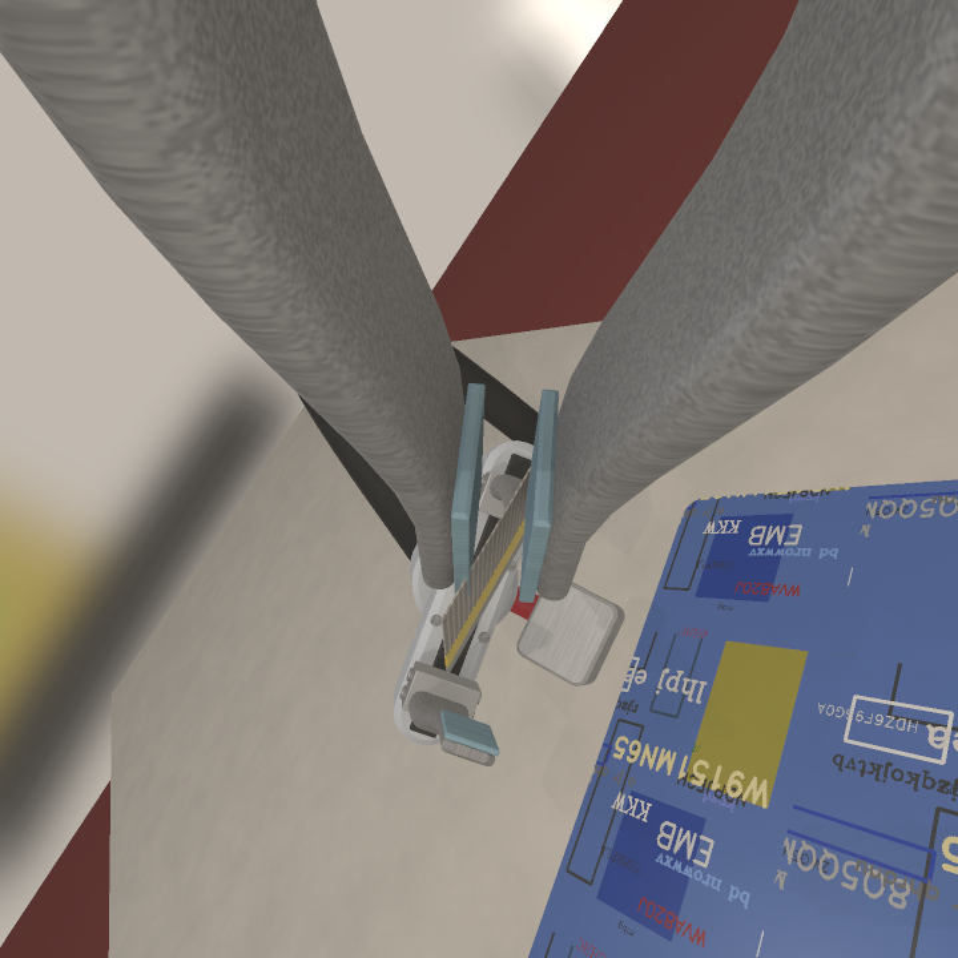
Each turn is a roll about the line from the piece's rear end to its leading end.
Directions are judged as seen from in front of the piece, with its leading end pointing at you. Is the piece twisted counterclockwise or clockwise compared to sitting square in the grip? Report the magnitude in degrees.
counterclockwise, 23°

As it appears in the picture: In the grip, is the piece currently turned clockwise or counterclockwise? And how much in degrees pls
clockwise, 23°

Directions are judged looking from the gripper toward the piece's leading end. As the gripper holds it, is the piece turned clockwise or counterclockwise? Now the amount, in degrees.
clockwise, 23°

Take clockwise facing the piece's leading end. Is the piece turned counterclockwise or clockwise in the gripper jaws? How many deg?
counterclockwise, 23°
